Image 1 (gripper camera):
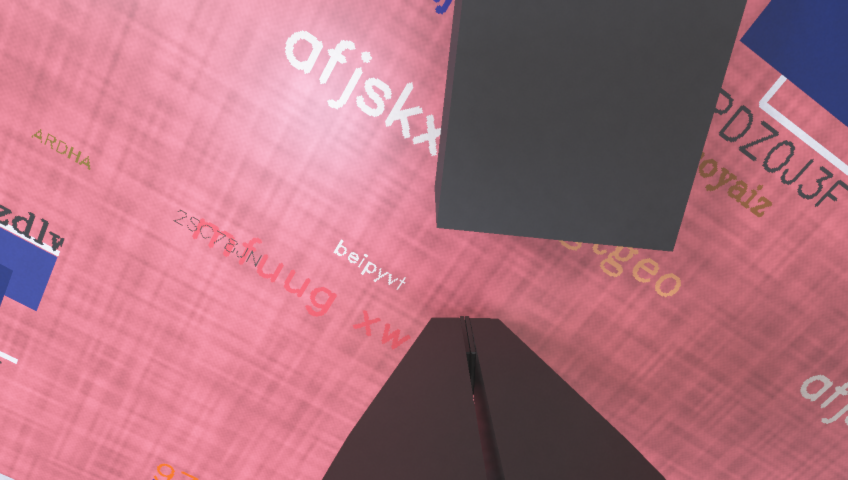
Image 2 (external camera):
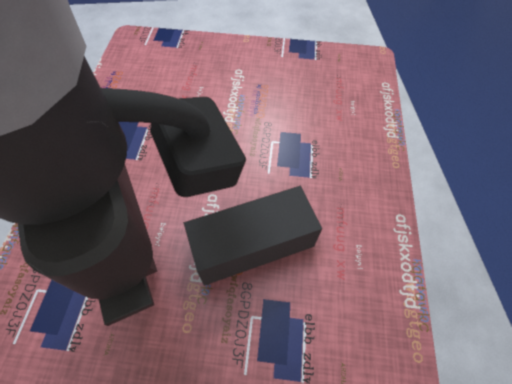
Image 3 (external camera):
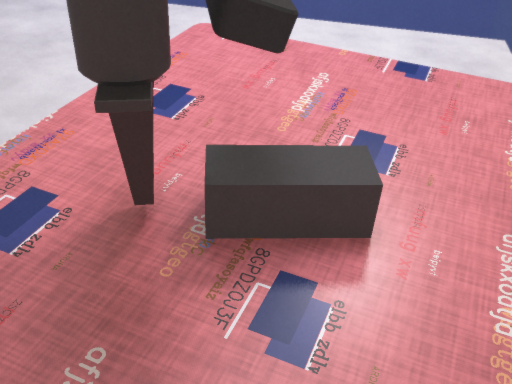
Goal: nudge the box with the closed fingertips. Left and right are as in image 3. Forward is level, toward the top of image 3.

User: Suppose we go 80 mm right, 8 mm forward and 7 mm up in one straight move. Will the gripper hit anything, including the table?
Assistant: Yes.
